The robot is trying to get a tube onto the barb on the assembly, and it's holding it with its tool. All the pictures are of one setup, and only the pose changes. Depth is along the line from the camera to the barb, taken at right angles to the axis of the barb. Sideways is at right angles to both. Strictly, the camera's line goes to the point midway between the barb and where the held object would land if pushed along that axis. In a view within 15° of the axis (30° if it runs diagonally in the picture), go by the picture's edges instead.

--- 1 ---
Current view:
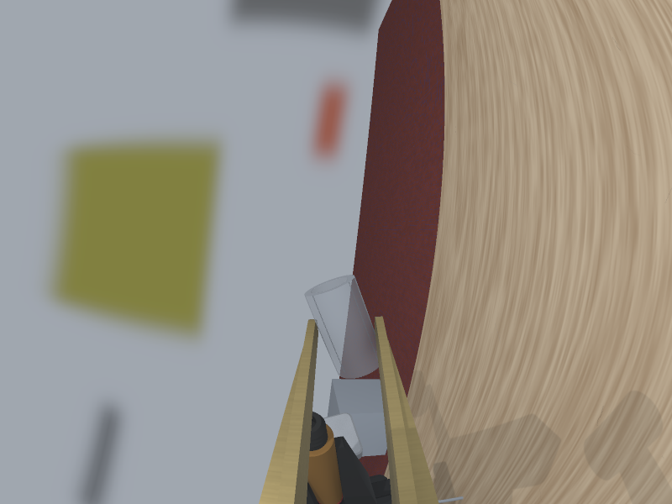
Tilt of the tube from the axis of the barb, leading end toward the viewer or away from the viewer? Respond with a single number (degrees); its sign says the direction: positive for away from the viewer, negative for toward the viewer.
-20
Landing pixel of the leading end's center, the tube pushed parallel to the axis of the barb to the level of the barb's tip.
[360, 384]
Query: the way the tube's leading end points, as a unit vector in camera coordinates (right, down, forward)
[0.34, 0.93, 0.10]

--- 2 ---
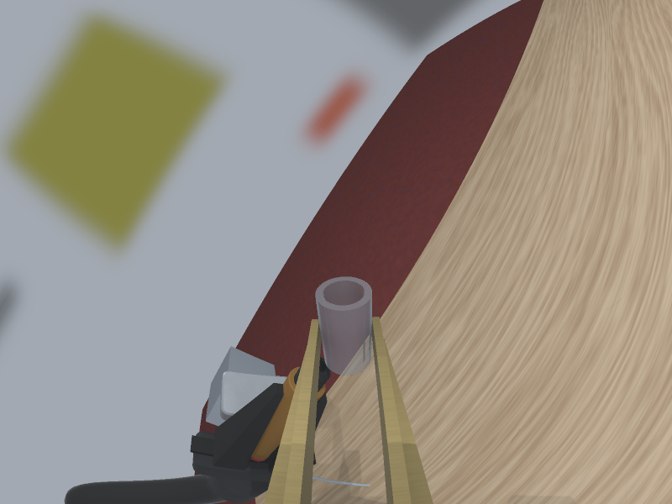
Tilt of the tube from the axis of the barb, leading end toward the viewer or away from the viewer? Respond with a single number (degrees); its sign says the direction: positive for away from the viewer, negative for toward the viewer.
+15
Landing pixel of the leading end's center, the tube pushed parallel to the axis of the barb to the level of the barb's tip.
[336, 372]
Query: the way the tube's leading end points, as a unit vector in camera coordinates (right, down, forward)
[0.06, 0.88, 0.47]

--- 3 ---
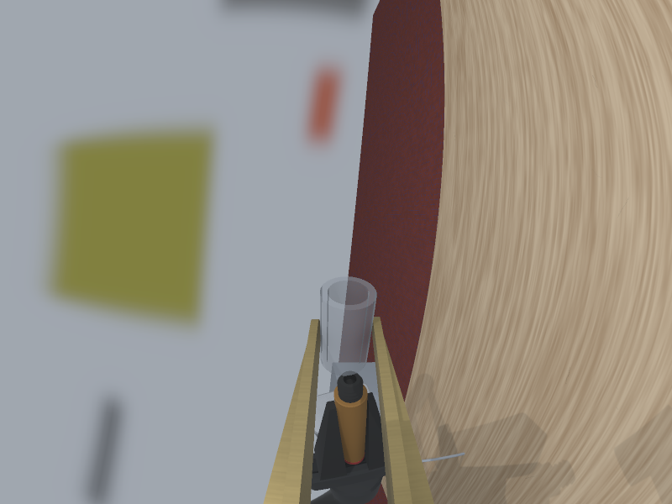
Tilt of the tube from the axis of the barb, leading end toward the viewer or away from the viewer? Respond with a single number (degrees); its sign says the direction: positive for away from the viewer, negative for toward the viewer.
0
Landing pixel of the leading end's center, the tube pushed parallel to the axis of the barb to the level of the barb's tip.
[346, 395]
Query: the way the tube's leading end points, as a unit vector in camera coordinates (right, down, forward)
[-0.04, 0.88, 0.47]

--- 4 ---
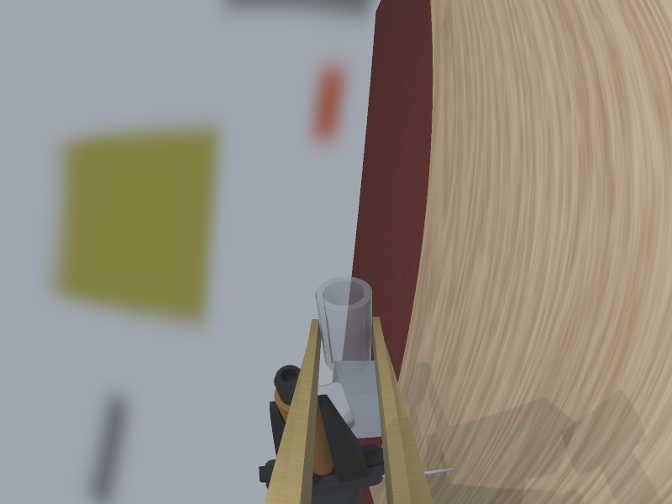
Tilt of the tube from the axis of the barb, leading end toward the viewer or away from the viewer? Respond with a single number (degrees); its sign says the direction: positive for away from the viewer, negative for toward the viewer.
0
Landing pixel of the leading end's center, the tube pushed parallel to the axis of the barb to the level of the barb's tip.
[347, 357]
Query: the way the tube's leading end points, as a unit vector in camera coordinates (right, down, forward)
[0.06, 0.88, 0.48]
